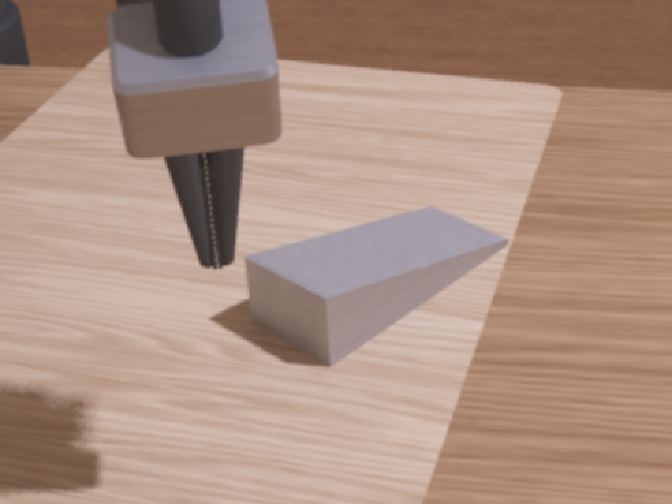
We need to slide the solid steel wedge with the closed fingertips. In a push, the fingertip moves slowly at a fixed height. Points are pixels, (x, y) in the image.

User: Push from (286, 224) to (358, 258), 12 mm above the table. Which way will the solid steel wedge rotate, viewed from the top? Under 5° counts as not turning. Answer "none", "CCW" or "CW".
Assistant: CW
